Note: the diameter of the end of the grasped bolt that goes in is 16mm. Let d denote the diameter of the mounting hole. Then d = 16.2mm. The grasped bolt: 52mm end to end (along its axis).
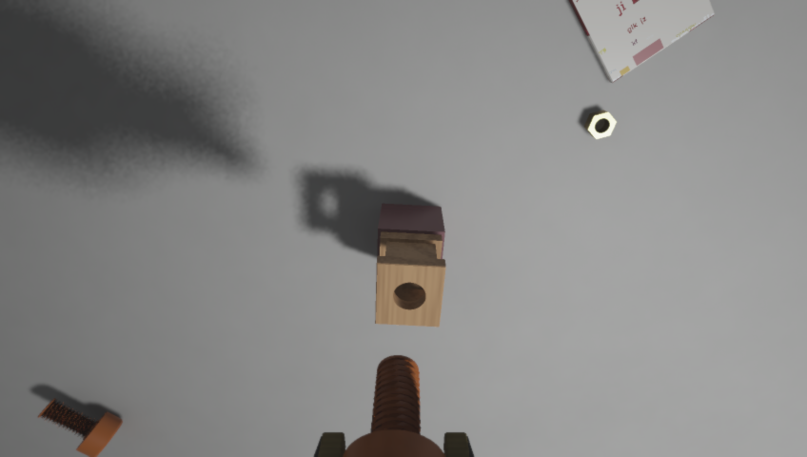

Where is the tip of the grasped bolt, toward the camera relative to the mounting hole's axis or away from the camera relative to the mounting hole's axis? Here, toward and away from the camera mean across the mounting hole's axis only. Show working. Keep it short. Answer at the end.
Tip at (398, 369), mounting hole at (409, 296)
Gap along the axis ≈ 52.8 mm
Pushed straight in, it lands at (401, 288)
Its miss has a component of 8.1 px toward the camera
Scale that way ≈ 1.71 px/mm
Offset = 8.1 / 1.71 = 4.7 mm
=> Toward
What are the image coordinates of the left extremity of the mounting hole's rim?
(392, 295)
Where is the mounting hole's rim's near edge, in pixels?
(409, 282)
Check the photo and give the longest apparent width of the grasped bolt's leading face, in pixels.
39 px
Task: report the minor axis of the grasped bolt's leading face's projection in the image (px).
29 px
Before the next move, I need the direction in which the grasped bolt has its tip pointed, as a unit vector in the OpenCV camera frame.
[0.02, -0.45, 0.89]
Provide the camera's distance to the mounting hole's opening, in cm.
20.6 cm
